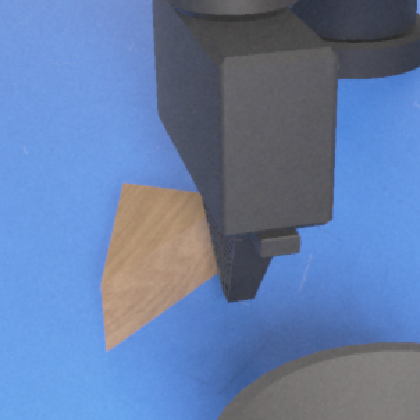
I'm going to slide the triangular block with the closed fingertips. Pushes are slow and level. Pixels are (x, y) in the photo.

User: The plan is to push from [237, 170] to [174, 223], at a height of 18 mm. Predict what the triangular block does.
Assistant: It slides along with almost no turn.
